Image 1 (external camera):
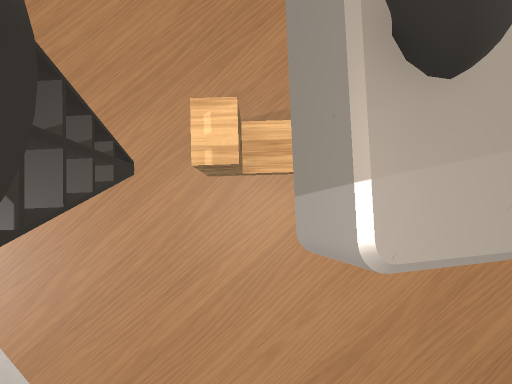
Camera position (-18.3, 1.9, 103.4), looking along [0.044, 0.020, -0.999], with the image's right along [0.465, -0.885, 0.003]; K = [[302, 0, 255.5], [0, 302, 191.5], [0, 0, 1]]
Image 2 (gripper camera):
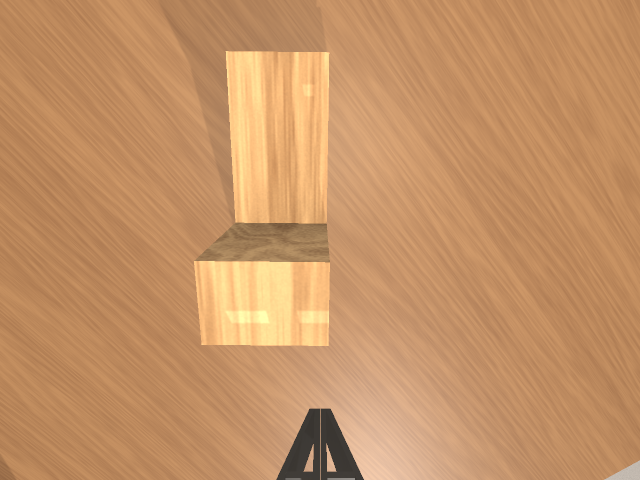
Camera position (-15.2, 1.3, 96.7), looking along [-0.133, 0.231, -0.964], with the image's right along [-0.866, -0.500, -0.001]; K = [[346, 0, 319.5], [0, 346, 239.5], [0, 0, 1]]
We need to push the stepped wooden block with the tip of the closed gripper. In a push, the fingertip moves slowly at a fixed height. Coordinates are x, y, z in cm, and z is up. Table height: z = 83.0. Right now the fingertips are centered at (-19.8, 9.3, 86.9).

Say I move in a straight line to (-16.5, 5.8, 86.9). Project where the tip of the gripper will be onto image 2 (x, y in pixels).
(284, 297)

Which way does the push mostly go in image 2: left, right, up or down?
up

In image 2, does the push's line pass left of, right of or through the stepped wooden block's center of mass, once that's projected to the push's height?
Through it

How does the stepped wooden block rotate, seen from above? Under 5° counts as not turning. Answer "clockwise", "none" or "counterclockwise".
none

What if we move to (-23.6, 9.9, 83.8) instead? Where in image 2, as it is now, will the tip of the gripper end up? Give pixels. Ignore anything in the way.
(387, 415)

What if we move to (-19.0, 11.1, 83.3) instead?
(286, 382)

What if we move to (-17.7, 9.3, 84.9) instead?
(273, 363)

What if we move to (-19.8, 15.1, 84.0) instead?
(257, 464)
